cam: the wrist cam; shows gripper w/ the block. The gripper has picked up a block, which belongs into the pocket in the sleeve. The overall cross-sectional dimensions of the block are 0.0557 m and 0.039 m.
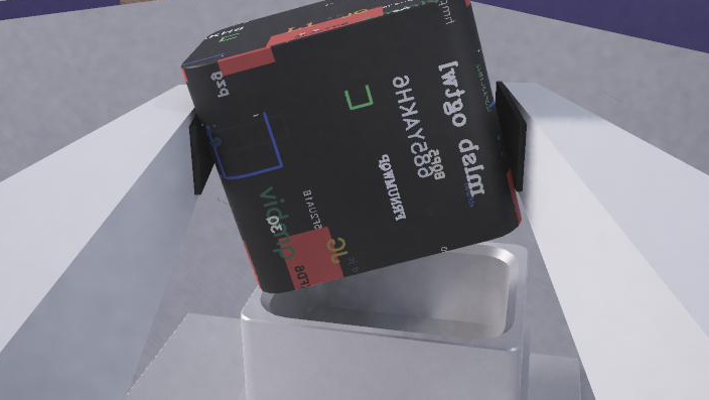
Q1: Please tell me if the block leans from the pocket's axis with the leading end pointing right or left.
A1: Right

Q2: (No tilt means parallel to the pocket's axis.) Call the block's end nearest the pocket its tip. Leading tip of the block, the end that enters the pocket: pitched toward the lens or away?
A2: Toward the lens

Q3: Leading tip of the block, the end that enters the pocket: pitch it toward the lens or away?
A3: Away

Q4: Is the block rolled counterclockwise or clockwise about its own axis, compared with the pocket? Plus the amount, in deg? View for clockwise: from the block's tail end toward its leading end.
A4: Counterclockwise, 13 deg

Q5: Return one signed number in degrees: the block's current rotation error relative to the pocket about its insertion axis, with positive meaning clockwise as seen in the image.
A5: -13

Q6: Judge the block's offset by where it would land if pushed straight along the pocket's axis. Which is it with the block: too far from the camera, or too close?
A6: Too close to the camera, 17 mm.

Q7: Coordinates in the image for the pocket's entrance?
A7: (394, 278)

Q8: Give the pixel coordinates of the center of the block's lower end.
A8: (387, 224)

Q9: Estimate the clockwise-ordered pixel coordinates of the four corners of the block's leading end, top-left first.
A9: (275, 219), (496, 162), (528, 231), (255, 300)

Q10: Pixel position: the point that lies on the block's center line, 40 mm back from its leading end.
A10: (336, 52)

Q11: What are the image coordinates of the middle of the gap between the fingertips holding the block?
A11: (359, 111)

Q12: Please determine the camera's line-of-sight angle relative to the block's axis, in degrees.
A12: 66 deg

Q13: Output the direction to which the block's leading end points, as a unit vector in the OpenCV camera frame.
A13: [0.26, 0.92, 0.30]

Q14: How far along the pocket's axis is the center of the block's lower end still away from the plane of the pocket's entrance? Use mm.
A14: 24 mm

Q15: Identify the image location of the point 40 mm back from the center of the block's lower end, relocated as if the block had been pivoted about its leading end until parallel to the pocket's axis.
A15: (388, 47)

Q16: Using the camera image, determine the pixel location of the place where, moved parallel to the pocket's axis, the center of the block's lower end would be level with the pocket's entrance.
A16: (386, 317)
